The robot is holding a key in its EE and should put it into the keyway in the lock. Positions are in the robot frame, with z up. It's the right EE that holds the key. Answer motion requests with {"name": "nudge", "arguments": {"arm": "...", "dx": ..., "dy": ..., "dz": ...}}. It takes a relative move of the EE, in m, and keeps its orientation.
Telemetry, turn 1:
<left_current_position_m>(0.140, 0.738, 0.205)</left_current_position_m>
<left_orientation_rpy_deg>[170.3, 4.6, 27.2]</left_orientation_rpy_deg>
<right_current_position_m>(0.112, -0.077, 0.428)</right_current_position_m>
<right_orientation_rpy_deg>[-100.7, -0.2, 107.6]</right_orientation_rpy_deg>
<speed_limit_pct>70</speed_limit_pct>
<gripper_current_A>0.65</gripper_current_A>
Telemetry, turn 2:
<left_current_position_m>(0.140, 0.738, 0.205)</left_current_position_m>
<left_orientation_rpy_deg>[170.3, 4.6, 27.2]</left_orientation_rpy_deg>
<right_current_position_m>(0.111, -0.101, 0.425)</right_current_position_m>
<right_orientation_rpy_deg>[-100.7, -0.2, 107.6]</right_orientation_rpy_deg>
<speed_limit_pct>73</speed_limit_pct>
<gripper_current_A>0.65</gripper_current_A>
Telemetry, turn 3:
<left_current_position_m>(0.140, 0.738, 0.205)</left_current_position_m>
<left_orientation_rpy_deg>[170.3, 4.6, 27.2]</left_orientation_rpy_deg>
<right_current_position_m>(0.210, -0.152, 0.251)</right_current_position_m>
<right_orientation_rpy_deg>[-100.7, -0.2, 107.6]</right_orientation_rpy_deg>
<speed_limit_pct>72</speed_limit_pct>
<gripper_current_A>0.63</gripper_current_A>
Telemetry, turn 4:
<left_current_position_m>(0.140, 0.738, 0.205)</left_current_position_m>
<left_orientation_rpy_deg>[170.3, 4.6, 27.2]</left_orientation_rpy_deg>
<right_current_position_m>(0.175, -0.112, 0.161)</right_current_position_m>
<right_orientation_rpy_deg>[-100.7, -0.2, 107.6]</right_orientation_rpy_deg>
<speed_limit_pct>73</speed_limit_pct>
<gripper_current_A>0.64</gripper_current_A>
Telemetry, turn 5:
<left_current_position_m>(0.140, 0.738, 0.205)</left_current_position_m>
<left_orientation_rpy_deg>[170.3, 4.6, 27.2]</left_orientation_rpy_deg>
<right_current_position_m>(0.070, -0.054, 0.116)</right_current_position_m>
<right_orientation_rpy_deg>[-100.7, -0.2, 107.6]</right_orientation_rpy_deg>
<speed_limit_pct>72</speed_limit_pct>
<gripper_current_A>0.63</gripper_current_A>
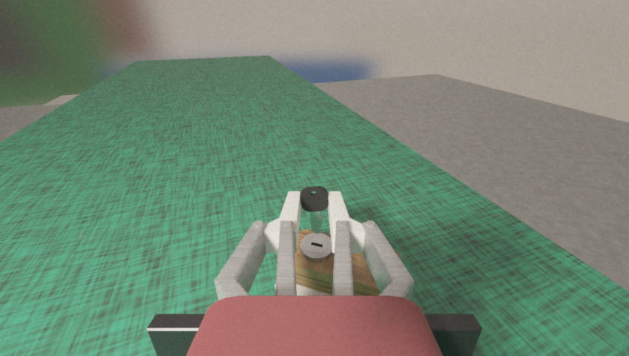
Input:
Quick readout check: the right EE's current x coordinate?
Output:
0.070 m
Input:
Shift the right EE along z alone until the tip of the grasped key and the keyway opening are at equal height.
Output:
{"name": "nudge", "arguments": {"arm": "right", "dx": 0.000, "dy": 0.000, "dz": -0.011}}
